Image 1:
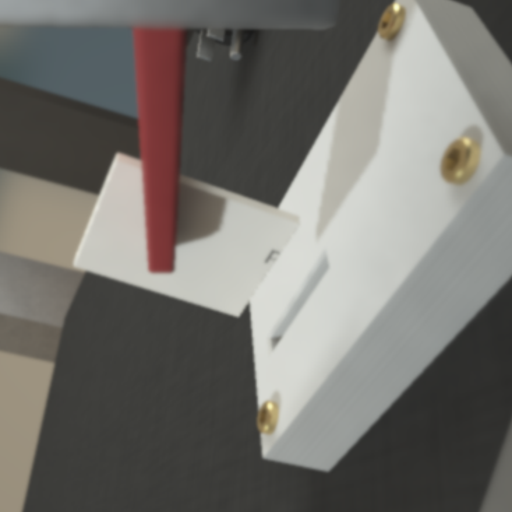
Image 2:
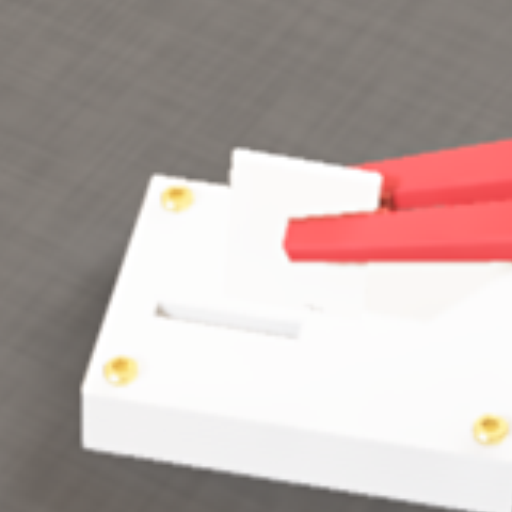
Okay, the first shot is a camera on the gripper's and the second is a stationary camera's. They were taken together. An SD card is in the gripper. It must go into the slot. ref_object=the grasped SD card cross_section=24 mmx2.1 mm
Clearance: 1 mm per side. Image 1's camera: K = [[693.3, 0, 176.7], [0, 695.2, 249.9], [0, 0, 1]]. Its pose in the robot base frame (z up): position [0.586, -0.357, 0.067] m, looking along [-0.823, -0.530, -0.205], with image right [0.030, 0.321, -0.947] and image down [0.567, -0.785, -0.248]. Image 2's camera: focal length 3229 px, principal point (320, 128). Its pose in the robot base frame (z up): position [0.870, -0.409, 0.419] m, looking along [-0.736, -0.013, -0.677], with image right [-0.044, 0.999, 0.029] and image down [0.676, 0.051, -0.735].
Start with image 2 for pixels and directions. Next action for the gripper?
Tilt the SD card's tail end 3.0° left, pivoting on its leading end. Move the SD card 11 mm left and 9 mm away from the camera. Then slide it straight in.
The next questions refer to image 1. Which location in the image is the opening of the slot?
(295, 305)
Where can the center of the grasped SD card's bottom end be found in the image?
(267, 269)
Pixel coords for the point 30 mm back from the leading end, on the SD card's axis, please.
(105, 216)
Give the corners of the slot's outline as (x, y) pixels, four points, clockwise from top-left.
(324, 252), (327, 267), (269, 353), (268, 337)
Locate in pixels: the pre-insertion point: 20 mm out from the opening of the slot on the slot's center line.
(200, 280)
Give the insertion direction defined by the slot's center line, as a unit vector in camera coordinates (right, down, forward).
[0.95, 0.25, 0.21]
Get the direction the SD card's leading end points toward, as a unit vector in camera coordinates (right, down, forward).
[0.93, 0.30, 0.22]
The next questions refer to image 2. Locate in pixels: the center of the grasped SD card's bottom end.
(292, 305)
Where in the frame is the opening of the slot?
(227, 317)
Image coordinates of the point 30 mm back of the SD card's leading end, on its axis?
(306, 175)
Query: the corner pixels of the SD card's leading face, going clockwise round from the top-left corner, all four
(224, 289), (363, 313), (361, 322), (221, 297)
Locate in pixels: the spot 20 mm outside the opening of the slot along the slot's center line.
(228, 235)
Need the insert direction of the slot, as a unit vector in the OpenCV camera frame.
[-0.03, 0.74, 0.68]
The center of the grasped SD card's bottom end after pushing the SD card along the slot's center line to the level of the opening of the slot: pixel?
(290, 354)
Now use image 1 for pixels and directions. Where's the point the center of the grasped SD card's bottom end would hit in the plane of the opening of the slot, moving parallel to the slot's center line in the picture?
(329, 285)
